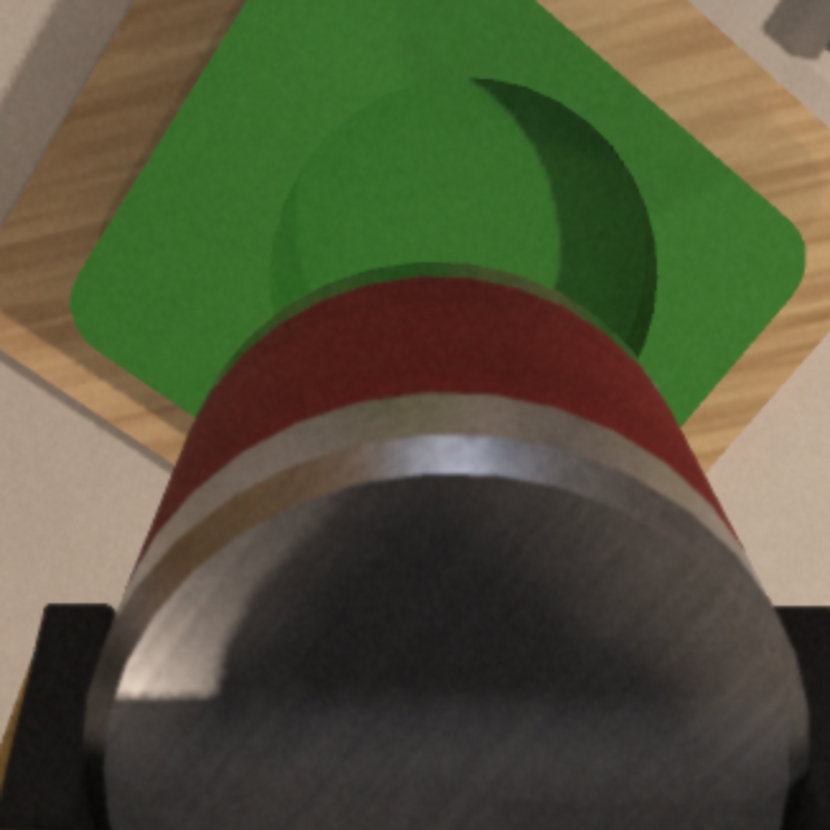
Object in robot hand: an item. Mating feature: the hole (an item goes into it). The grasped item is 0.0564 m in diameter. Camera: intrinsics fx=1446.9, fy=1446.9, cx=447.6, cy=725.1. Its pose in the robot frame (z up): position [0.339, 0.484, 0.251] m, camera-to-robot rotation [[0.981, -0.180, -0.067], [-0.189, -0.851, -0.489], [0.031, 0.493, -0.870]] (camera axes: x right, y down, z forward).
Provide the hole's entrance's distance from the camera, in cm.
23.5 cm
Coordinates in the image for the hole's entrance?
[464, 288]
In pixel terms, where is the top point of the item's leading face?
[432, 277]
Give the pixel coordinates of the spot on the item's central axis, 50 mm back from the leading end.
[445, 740]
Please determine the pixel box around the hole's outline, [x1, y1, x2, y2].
[270, 77, 656, 473]
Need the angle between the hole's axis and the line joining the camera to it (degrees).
13.0 degrees
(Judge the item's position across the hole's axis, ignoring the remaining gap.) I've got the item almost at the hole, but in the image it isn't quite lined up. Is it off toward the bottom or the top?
bottom
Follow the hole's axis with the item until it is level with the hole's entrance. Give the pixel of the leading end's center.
[423, 338]
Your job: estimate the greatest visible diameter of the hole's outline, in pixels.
396 px
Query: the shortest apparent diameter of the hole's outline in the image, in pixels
385 px
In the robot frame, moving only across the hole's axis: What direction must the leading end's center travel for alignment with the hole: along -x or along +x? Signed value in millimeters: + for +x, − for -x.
+7.8
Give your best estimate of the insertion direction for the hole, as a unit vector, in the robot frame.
[0.00, 0.00, -1.00]
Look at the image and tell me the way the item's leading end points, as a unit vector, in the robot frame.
[0.00, 0.00, -1.00]
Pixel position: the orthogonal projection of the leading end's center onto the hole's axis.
[492, 449]
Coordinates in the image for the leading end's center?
[434, 515]
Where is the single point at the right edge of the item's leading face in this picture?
[666, 513]
